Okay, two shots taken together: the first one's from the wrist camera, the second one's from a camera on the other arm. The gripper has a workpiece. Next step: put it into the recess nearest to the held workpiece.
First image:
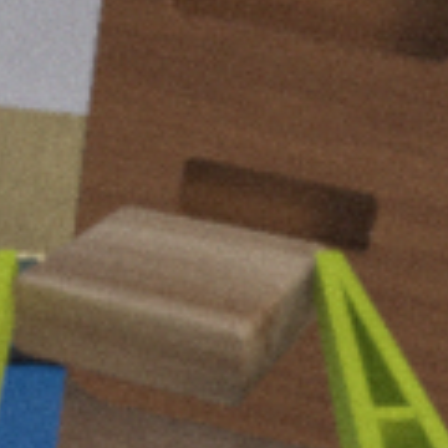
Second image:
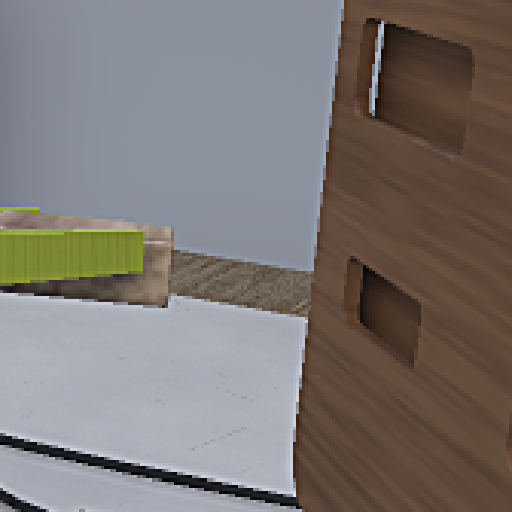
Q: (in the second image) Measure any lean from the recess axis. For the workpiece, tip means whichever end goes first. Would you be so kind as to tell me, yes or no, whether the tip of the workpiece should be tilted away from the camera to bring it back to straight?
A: Yes
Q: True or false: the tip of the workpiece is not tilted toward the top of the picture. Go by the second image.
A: True
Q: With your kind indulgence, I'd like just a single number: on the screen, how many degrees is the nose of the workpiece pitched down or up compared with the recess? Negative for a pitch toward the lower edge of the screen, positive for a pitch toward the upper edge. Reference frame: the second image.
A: -4°
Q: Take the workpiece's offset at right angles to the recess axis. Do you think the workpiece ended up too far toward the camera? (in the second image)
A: No
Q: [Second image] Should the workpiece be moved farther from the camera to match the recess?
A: No
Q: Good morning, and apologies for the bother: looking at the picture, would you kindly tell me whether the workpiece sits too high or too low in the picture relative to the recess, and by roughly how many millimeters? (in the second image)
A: Too high, by 5.4 mm
